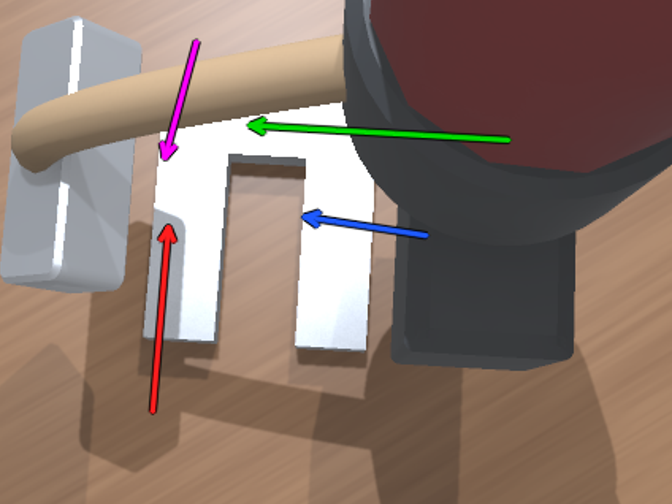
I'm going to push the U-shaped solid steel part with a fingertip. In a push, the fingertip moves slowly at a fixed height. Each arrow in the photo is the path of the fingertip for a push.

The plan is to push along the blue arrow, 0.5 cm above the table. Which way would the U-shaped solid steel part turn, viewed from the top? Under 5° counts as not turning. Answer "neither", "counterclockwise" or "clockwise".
neither
